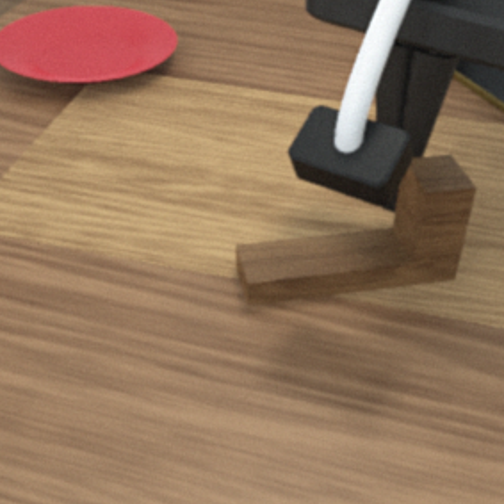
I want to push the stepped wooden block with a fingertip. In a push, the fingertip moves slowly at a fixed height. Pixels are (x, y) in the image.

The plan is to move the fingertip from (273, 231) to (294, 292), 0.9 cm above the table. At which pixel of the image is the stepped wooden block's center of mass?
(380, 241)

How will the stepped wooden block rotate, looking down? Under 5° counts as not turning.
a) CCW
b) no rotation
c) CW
a
